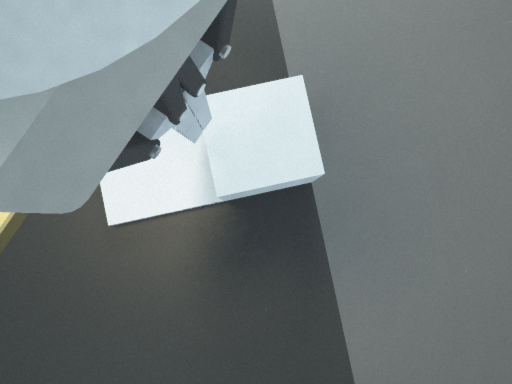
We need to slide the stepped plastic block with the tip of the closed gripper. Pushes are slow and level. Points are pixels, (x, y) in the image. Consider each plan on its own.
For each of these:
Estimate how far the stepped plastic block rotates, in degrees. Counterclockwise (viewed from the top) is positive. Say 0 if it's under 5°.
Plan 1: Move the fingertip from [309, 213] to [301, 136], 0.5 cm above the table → 31
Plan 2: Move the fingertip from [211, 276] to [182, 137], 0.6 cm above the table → -47
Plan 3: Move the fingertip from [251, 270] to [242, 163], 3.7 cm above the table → 0
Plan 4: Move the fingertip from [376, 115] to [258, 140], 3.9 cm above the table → 0
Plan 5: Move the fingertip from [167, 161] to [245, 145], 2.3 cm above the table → 0
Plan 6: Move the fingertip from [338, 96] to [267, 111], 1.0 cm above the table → 14
